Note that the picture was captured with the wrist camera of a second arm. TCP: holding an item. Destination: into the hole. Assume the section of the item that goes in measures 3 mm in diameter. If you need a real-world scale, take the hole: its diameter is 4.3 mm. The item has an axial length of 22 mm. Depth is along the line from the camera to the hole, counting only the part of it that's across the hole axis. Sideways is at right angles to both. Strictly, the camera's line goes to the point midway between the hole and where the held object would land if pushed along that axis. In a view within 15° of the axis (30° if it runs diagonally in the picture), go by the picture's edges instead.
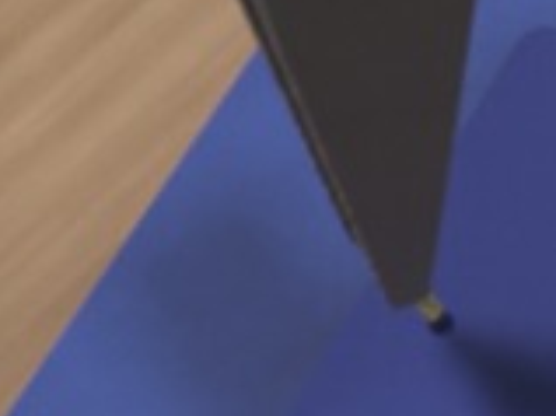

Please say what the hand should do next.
It's lined up and straight, so guide it straight in.
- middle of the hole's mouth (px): (440, 323)
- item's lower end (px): (433, 311)
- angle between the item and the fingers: 17 degrees
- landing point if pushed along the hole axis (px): (441, 322)
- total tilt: 0 degrees
